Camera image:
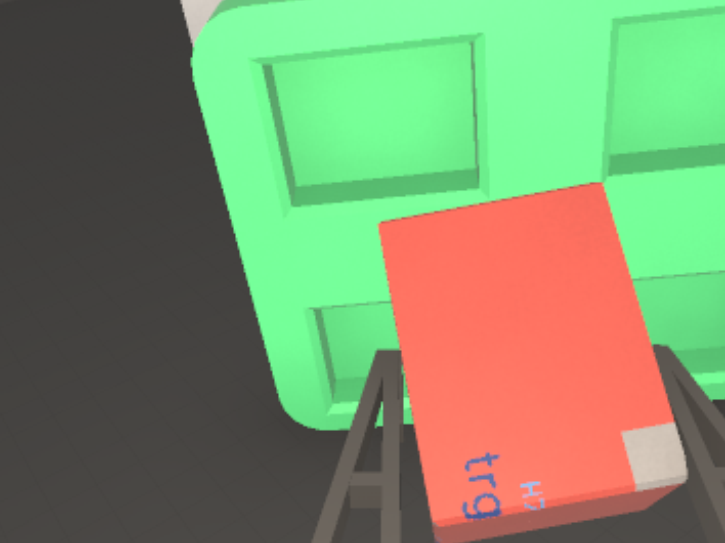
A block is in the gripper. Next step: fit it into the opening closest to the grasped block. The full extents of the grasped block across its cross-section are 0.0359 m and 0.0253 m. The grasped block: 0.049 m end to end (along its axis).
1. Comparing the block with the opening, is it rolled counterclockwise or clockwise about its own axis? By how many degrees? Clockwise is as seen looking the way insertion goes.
1° counterclockwise

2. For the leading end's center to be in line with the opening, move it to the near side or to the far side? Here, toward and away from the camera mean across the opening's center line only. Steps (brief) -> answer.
Leading end at [485, 238], opening at [376, 134]
Gap along the axis ≈ 35.8 mm
Pushed straight in, it lands at [469, 151]
Its miss has a component of 26.4 px to the far side
Scale that way ≈ 4.64 px/mm
Offset = 26.4 / 4.64 = 5.7 mm
=> near side

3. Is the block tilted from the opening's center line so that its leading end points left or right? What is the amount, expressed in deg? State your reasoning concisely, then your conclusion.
Leading end at [485, 238]
30 mm back along its center line: [523, 401]
If it were straight, that would be at [504, 343]
The difference has a component of 23.2 px right
At about 6.64 px/mm, that's 23.2 / 6.64 = 3.5 mm
Its tail end leans asin(3.5 / 30) = 7° that way, so its leading end points left
=> 7° left

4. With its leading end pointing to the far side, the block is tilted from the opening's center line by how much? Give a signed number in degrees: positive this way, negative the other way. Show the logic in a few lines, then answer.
If it were straight, the block would be seen about 30° from end-on
It's seen about 62° from end-on
Its tail end leans 62 - 30 = 32° to the far side, so its leading end points to the near side
=> -32

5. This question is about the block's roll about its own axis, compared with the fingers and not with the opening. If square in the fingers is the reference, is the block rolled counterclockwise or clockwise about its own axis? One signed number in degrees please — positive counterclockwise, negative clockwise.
3

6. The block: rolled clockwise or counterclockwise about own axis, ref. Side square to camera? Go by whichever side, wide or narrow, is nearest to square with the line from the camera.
clockwise
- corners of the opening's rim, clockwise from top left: [260, 68], [474, 44], [480, 193], [291, 211]
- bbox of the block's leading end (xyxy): [382, 182, 594, 285]
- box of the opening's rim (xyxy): [260, 44, 480, 211]
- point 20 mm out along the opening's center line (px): [374, 176]
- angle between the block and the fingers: 32°
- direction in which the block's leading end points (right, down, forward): [-0.17, -0.93, 0.33]
